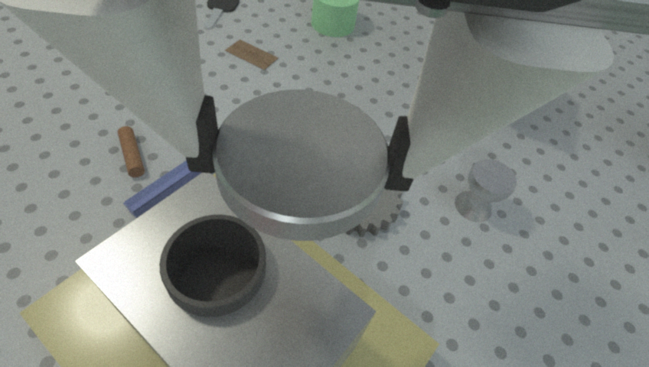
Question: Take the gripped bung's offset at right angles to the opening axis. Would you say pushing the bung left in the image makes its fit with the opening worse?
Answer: No
